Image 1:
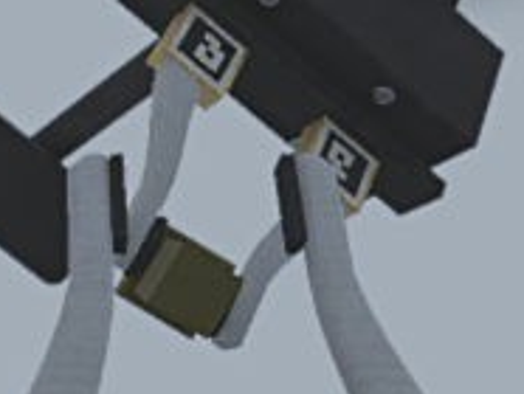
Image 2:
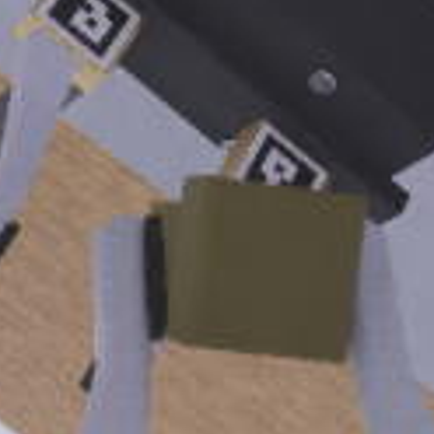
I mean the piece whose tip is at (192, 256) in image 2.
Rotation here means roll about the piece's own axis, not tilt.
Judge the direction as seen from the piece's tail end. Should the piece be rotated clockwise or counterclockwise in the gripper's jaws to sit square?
counterclockwise

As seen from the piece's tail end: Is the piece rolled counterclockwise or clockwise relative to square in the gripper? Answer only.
clockwise

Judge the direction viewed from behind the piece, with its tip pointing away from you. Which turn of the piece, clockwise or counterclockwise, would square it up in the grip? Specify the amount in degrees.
7° counterclockwise
